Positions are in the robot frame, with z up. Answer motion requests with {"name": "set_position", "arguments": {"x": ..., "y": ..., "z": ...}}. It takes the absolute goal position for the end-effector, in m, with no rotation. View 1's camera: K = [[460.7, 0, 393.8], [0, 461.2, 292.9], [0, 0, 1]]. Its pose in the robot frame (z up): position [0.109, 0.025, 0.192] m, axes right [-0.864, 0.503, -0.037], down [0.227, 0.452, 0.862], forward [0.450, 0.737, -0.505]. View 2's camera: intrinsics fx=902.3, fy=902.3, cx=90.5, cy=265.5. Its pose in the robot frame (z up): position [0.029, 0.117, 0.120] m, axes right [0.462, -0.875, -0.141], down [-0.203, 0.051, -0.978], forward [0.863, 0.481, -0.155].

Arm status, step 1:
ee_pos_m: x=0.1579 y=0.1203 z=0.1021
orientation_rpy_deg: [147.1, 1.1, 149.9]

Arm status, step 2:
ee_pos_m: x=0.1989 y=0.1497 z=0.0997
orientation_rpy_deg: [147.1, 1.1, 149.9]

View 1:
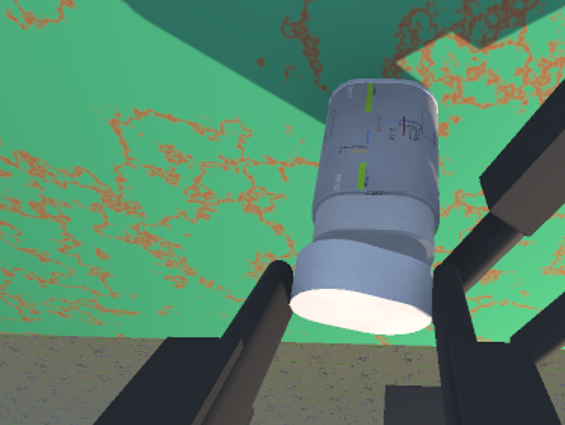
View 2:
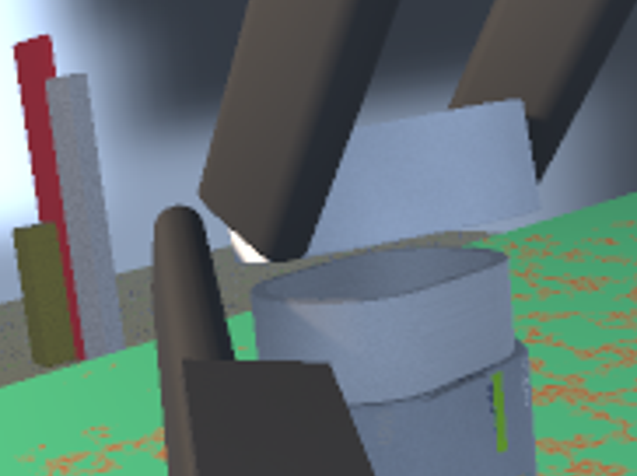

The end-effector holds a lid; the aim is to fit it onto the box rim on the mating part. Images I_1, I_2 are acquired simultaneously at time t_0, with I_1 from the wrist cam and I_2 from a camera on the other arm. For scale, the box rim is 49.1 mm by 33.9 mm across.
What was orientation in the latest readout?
[147.1, 1.1, 149.9]

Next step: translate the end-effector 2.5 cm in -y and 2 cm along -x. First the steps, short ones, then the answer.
Now at x=0.1989 y=0.1497 z=0.0997
Move by x=-0.0200 y=-0.0250 z=0.0000
x: 0.1989 - 0.0200 = 0.1789
y: 0.1497 - 0.0250 = 0.1247
z: 0.0997 + 0.0000 = 0.0997
Answer: {"name": "set_position", "arguments": {"x": 0.1789, "y": 0.1247, "z": 0.0997}}

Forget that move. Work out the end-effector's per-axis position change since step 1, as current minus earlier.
x=0.0410 y=0.0294 z=-0.0024

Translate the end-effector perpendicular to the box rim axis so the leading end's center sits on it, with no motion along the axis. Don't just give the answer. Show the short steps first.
Now at x=0.1989 y=0.1497 z=0.0997
Move by x=-0.0024 y=0.0009 z=0.0000
x: 0.1989 - 0.0024 = 0.1965
y: 0.1497 + 0.0009 = 0.1506
z: 0.0997 + 0.0000 = 0.0997
Answer: {"name": "set_position", "arguments": {"x": 0.1965, "y": 0.1506, "z": 0.0997}}
